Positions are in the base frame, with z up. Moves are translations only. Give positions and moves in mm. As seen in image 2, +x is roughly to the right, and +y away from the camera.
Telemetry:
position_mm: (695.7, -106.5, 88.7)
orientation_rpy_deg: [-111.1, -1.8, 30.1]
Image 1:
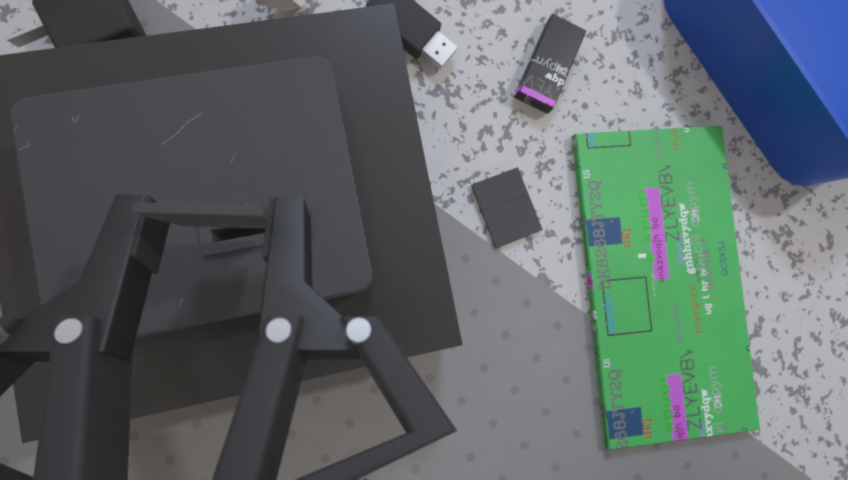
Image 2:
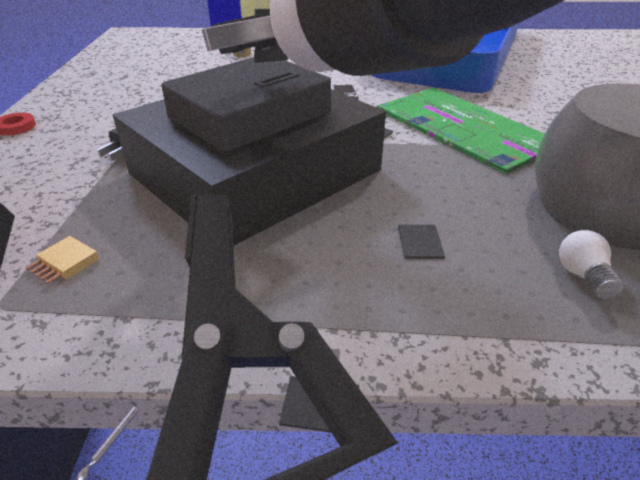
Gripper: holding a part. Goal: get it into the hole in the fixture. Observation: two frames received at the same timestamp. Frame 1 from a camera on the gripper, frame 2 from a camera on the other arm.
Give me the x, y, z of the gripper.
(695.7, -106.5, 88.7)
